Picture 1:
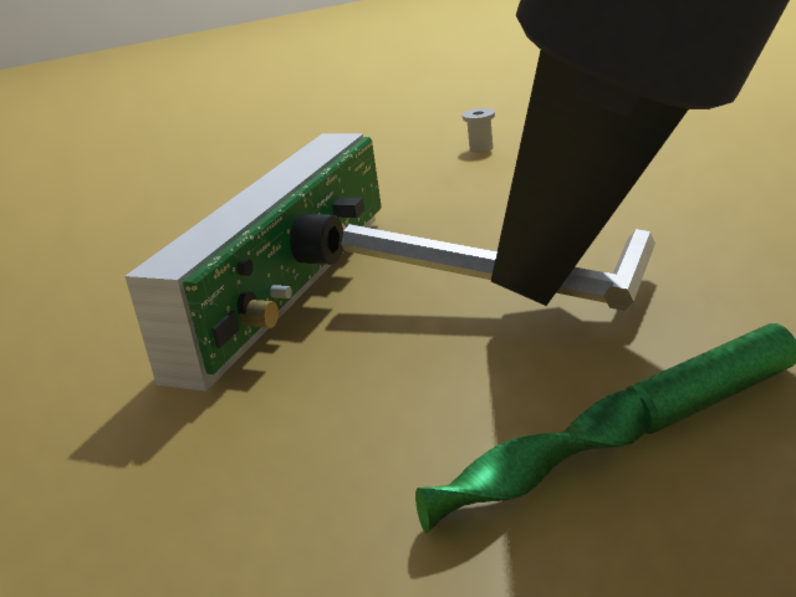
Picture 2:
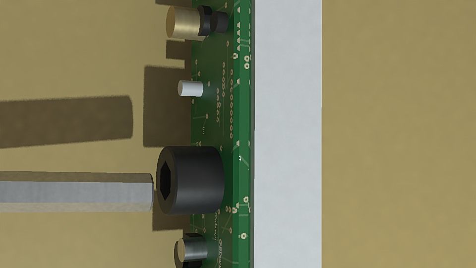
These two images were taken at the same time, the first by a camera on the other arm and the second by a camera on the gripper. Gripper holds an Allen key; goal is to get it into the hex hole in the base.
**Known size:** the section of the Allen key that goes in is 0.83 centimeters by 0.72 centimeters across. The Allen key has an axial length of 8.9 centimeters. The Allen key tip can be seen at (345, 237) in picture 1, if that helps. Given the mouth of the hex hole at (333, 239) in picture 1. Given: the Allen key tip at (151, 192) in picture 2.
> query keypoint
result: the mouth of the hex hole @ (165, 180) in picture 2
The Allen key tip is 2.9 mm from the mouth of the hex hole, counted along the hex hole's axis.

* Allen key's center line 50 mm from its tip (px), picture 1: (501, 267)
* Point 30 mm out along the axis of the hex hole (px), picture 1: (424, 244)
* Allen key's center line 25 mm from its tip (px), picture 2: (28, 191)
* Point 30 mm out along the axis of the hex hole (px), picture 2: (16, 183)
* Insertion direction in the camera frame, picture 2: [0.91, 0.02, 0.42]
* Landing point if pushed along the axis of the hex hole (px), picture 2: (164, 192)
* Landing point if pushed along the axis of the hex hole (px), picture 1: (337, 237)
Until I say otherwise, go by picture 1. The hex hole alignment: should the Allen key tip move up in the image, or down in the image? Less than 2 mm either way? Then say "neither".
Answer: neither
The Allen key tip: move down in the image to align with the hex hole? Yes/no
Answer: Yes
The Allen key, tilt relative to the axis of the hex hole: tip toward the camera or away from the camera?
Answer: Toward
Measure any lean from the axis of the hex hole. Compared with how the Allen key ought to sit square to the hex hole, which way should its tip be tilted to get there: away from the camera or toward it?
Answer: Away from the camera
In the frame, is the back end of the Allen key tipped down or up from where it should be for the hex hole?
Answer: down
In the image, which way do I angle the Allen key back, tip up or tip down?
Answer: Tip down
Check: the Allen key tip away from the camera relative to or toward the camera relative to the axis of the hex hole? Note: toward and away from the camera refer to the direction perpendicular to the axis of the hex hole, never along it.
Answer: Away
